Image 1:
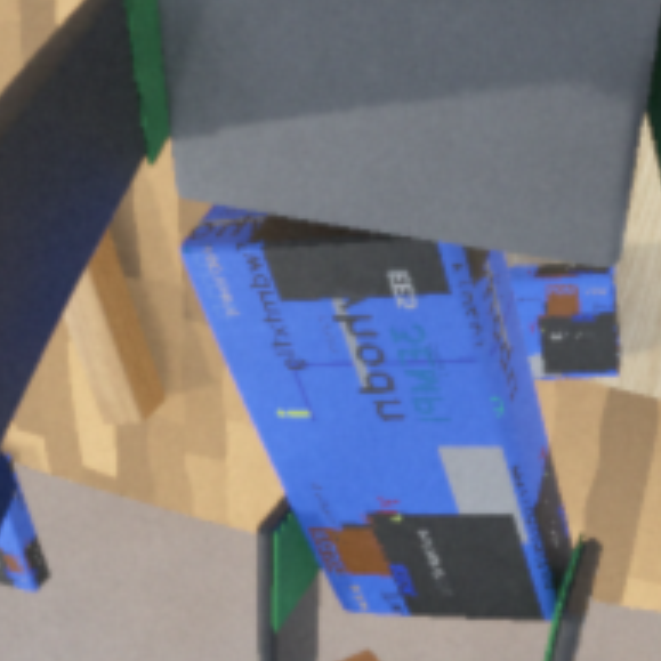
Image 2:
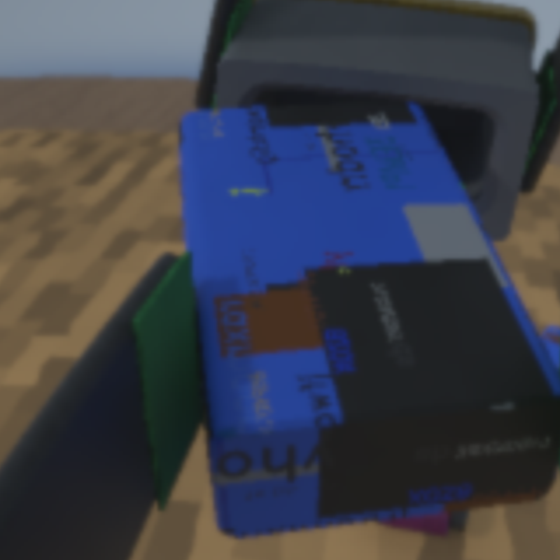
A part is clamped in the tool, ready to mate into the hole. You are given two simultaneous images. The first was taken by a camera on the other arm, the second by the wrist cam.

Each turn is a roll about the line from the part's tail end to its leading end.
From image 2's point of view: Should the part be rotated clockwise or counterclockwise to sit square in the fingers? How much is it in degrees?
5.0 degrees counterclockwise

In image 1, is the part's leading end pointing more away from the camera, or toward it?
Toward

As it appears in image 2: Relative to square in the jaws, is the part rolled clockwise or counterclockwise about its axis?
Clockwise

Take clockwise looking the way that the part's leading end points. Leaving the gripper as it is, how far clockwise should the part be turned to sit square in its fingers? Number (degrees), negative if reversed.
-5.0

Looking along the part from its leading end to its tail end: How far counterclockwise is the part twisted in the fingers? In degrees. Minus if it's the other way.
+5.0
